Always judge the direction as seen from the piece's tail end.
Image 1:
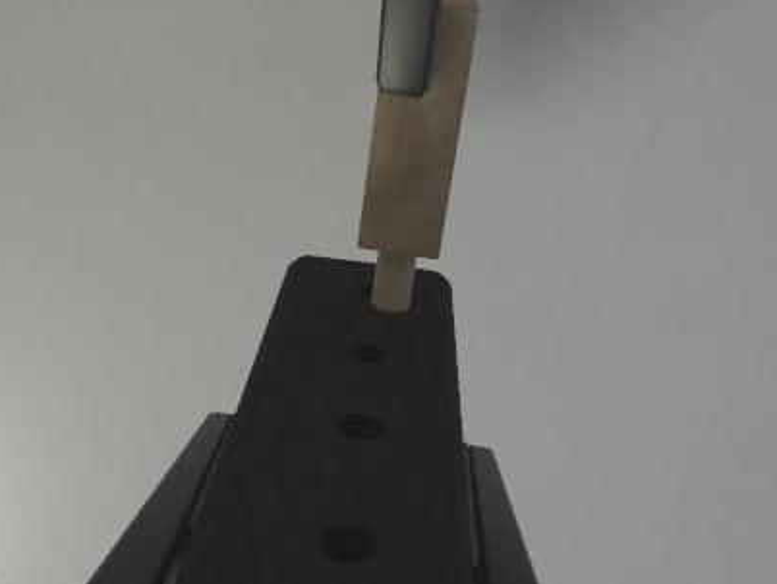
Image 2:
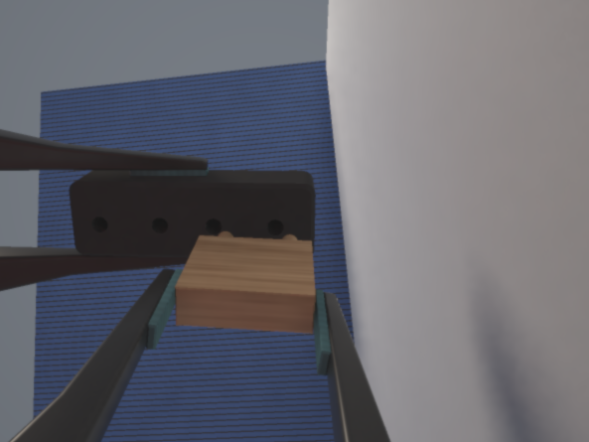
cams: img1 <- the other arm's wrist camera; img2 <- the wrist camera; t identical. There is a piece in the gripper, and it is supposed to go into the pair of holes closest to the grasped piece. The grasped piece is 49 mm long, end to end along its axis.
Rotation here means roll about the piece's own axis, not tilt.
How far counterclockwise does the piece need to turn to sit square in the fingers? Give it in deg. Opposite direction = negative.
-6

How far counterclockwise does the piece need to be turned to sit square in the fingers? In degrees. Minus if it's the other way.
-6
